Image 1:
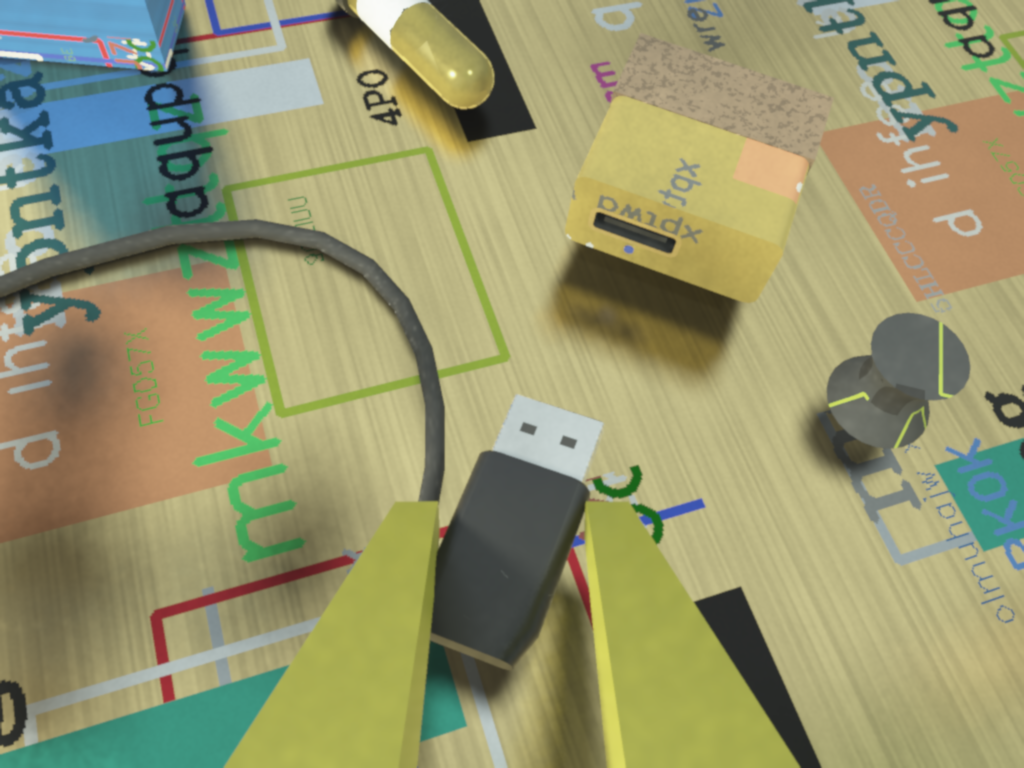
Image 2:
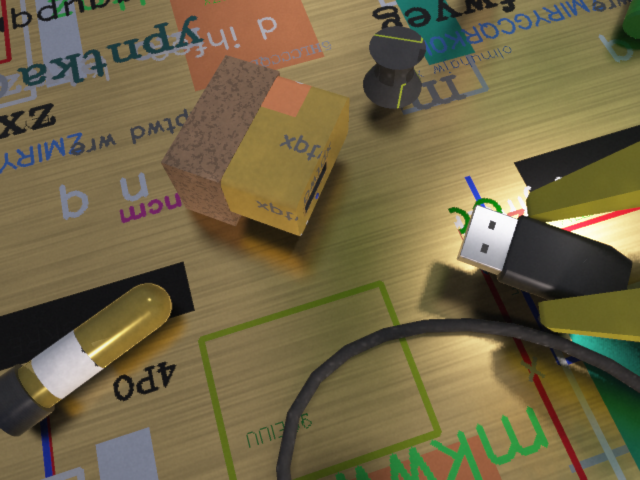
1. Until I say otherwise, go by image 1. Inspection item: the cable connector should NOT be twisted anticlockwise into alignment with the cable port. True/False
True
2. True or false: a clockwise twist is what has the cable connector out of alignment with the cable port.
False
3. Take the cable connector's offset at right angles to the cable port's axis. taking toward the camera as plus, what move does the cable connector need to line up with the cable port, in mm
-4 mm
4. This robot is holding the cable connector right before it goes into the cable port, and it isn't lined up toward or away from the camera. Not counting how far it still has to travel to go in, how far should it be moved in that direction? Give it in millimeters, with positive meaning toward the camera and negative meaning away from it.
-4 mm
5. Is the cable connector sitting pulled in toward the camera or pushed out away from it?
Pulled in toward the camera, 4 mm.
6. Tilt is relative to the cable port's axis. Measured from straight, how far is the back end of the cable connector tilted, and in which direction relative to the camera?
3°, away from the camera
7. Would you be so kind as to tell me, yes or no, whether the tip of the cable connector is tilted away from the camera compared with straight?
No
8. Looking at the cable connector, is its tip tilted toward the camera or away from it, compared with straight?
toward
